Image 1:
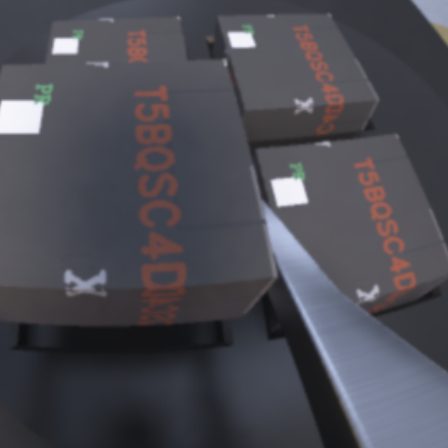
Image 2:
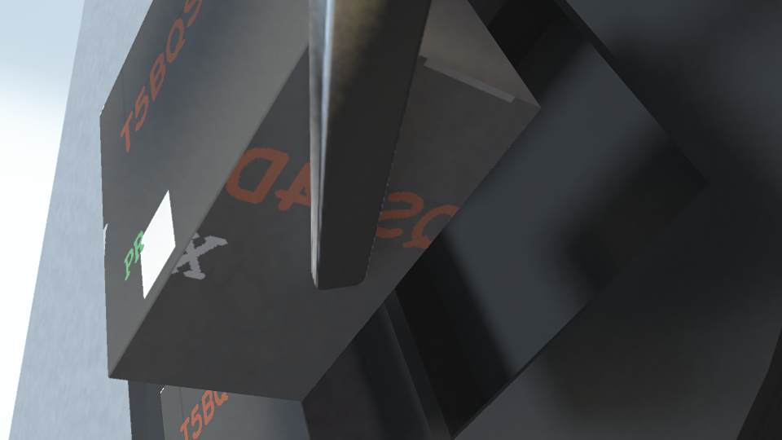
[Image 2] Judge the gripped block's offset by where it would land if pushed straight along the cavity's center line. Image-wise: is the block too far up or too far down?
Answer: Too far up
